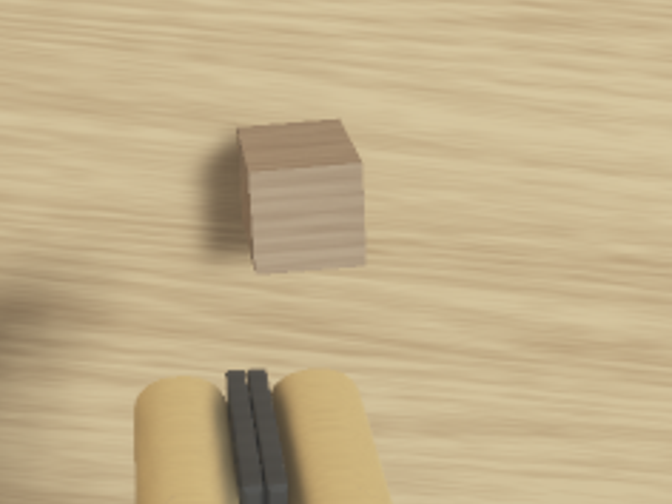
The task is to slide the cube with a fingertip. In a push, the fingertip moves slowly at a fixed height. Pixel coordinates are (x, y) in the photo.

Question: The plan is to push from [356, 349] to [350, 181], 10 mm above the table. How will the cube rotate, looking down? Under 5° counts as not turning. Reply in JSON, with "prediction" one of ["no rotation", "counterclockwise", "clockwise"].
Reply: {"prediction": "counterclockwise"}
